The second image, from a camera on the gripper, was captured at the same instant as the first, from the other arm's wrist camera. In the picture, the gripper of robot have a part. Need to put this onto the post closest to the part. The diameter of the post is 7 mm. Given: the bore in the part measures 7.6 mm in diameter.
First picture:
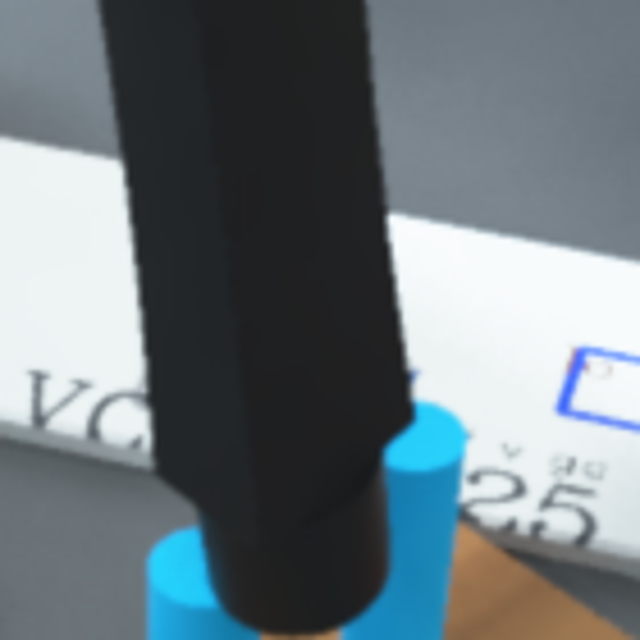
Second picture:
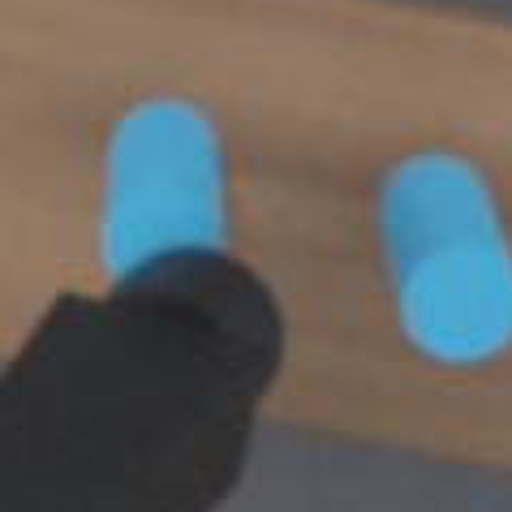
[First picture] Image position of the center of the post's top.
(206, 566)
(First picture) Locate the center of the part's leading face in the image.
(299, 564)
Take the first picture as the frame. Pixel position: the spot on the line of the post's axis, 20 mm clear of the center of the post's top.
(213, 291)
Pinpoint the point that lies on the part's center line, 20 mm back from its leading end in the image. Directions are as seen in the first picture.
(272, 339)
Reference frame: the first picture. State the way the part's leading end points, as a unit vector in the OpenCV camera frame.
[0.11, 0.47, 0.88]
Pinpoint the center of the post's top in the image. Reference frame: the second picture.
(162, 240)
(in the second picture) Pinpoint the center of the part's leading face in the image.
(194, 334)
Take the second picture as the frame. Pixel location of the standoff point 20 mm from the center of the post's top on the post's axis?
(160, 331)
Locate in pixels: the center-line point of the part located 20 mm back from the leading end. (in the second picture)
(110, 435)
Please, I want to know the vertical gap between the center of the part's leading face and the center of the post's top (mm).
1.5
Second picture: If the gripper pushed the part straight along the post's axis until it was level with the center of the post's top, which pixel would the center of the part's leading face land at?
(194, 327)
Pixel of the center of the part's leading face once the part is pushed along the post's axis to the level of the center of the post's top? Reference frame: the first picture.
(297, 583)
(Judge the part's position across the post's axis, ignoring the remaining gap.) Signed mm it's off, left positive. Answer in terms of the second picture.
-2.1 mm
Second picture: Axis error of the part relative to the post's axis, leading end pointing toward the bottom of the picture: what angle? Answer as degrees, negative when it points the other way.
-1
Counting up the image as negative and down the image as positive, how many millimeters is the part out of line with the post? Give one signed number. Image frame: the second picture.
+5.3 mm
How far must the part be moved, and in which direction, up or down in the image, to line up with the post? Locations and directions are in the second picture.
5.3 mm up
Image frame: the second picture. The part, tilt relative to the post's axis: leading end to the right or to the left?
right
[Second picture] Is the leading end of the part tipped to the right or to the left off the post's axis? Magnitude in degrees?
13 degrees right
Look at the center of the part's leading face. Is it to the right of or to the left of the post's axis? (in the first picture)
right
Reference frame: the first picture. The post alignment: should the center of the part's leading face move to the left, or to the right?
left
